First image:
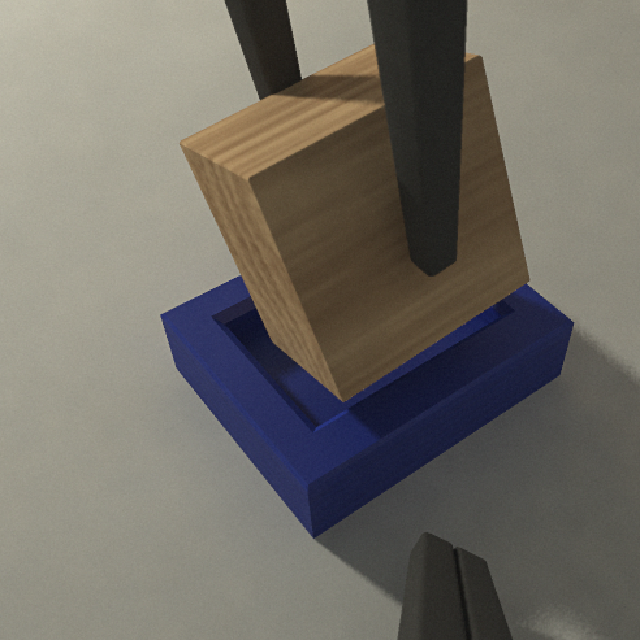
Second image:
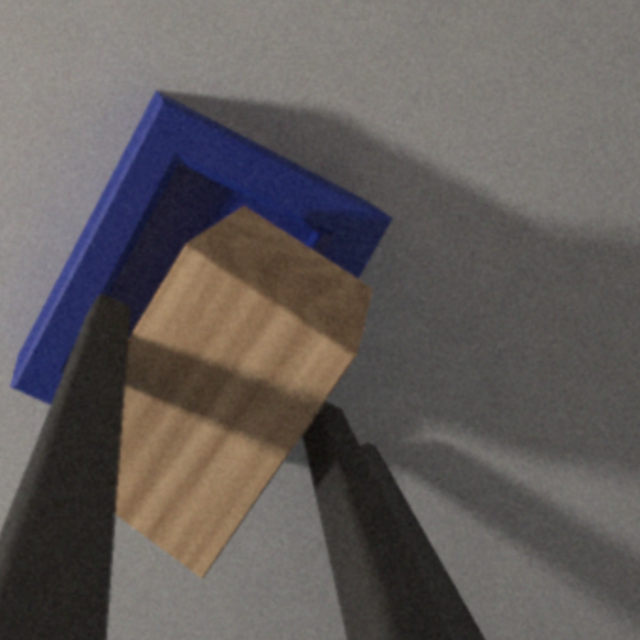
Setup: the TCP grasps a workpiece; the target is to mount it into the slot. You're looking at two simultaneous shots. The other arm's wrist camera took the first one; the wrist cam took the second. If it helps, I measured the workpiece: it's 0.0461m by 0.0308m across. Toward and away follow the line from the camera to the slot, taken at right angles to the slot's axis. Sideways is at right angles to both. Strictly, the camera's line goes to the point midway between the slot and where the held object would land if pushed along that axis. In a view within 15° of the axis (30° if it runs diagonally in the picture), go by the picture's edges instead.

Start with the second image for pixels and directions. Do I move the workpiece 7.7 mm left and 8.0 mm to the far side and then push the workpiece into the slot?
No. That move goes the wrong way. Tilt the workpiece's rear end 17.3 degrees right and 12.1 degrees to the far side, pivoting on its leading end. Twist it 2.6 degrees counterclockwise, as seen from its rear end. Move the workpiece 7.7 mm left and 8.0 mm to the near side. Then guide it straight in.
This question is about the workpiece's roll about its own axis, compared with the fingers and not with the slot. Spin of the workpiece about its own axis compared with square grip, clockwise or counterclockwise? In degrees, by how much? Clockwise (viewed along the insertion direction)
1.5 degrees clockwise
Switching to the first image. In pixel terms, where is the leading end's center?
(398, 313)
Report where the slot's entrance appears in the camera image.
(364, 313)
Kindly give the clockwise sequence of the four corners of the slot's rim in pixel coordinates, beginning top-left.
(223, 317), (404, 225), (502, 309), (315, 421)
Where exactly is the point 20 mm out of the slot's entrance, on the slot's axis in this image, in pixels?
(362, 245)
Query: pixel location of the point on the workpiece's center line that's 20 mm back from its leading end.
(369, 230)
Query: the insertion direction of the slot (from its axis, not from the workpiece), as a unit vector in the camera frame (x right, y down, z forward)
[-0.02, 0.62, 0.79]
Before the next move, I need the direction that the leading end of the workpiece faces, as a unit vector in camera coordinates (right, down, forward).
[0.27, 0.75, 0.61]
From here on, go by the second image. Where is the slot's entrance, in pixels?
(197, 302)
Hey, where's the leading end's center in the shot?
(249, 336)
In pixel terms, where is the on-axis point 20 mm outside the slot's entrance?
(208, 335)
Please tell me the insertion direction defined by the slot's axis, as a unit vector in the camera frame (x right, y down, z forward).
[-0.08, -0.19, 0.98]
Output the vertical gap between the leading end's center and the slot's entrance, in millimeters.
9.1
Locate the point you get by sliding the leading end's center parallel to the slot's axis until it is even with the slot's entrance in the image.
(242, 321)
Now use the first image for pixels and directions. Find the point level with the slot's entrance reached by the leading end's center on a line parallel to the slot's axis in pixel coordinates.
(397, 342)
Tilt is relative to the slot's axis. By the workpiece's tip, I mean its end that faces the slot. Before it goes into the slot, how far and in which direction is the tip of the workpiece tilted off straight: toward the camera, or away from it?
12.9° toward the camera
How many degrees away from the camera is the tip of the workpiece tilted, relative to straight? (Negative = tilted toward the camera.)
-12.9°
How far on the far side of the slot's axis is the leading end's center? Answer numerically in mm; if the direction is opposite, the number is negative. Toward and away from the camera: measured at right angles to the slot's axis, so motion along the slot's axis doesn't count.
-8.4
